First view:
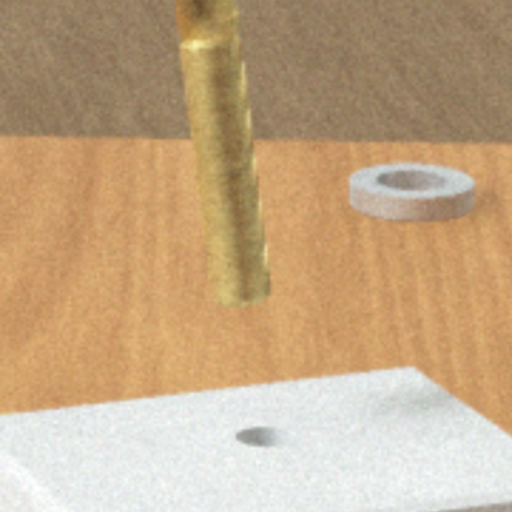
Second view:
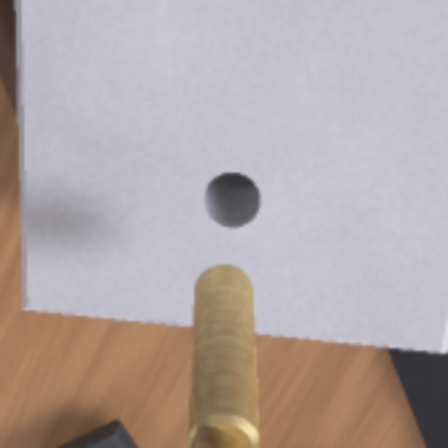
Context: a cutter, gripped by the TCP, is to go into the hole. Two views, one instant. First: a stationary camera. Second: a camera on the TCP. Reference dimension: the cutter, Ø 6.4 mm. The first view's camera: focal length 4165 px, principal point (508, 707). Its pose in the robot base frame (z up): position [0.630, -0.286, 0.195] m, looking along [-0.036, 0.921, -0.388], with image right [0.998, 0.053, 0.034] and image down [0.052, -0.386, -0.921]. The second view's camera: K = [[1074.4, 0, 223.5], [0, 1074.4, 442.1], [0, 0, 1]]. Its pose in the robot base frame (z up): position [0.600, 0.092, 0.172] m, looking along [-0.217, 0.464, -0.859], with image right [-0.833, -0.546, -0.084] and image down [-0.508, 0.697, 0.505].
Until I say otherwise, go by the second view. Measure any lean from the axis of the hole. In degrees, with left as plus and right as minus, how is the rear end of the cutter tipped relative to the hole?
-6.3°
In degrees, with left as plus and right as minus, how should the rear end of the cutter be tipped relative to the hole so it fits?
+6.3°
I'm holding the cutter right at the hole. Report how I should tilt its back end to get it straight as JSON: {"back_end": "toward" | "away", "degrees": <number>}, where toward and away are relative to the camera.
{"back_end": "toward", "degrees": 6.1}
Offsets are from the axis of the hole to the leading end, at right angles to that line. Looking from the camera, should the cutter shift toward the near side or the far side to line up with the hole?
Near side
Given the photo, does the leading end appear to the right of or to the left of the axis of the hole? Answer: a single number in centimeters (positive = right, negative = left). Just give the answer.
0.13
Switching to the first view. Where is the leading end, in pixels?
(243, 301)
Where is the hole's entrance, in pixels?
(266, 436)
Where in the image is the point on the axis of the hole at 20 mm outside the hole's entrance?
(268, 254)
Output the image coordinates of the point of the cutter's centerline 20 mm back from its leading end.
(219, 114)
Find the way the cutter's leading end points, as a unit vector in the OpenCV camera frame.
[0.10, 0.94, 0.32]
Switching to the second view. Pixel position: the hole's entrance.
(232, 200)
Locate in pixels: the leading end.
(223, 287)
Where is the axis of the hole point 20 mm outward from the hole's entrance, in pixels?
(216, 262)
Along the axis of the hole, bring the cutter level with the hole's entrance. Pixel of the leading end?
(233, 244)
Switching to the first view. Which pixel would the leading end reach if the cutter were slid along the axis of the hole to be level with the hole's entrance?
(242, 422)
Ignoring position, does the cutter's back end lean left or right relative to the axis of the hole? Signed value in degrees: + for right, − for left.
-7.6
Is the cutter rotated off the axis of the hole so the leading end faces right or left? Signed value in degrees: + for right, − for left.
7.6
